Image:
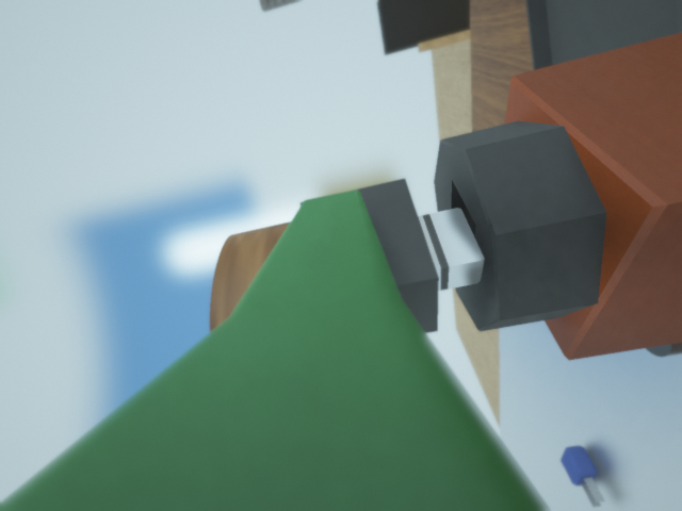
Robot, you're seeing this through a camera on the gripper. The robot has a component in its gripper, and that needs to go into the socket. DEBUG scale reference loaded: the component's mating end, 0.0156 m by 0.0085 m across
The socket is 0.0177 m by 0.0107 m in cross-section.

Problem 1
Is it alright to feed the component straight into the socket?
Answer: No. Twist the component 4° anticlockwise, as seen from its tail end. Shift the component 6.7 mm toward the top of the picture and 9.3 mm away from the viewer. Then push it straight in.
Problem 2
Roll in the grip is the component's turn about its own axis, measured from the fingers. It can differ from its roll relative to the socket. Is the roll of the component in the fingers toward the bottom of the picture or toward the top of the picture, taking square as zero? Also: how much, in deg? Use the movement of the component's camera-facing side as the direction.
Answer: 11° down
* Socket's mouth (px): [462, 217]
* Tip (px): [470, 244]
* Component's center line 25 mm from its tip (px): [361, 266]
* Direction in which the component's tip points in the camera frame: [0.97, -0.20, -0.11]
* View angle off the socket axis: 76°
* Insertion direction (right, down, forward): [0.97, -0.20, -0.11]
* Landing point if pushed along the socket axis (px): [478, 242]
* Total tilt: 0°
